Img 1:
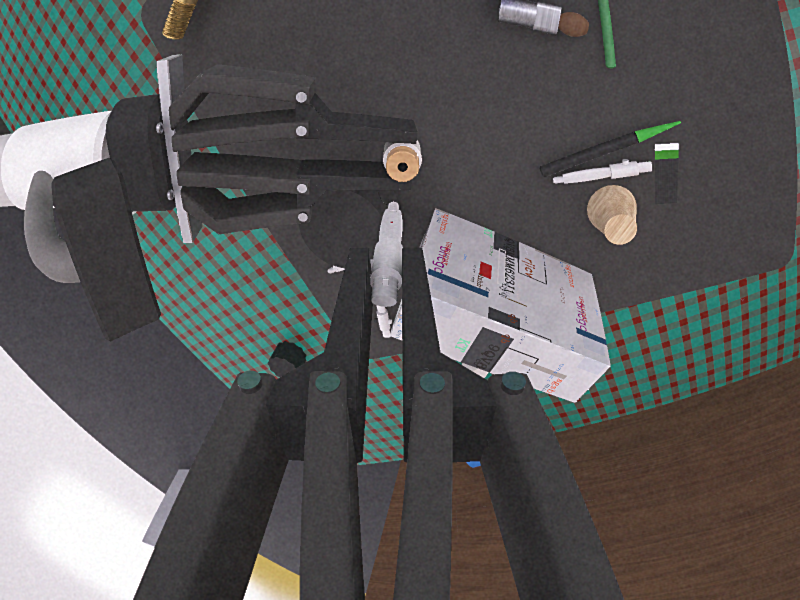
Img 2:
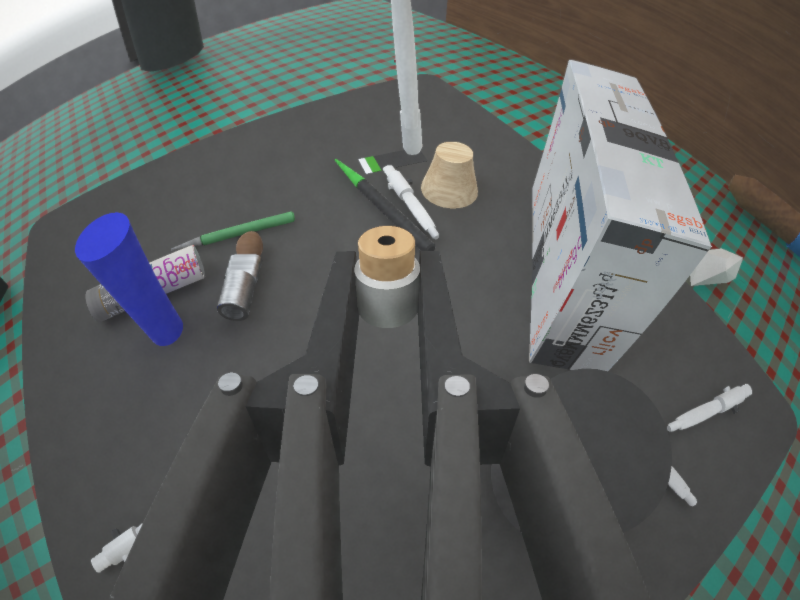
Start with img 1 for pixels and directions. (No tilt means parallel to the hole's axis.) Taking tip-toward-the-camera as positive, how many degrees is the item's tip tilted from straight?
-5 degrees

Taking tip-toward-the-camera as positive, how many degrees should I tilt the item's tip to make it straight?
5 degrees

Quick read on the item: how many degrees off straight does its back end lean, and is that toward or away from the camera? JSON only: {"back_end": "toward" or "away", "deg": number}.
{"back_end": "toward", "deg": 5}

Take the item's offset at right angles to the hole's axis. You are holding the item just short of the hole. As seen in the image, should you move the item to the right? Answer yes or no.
Yes

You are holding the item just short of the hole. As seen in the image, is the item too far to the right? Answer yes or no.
No

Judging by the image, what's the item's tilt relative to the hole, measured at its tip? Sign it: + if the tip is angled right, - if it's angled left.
2°

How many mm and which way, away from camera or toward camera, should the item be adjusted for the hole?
6 mm toward the camera.

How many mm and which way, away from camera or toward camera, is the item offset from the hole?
6 mm away from the camera.

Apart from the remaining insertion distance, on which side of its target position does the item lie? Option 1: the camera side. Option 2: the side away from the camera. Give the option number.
2
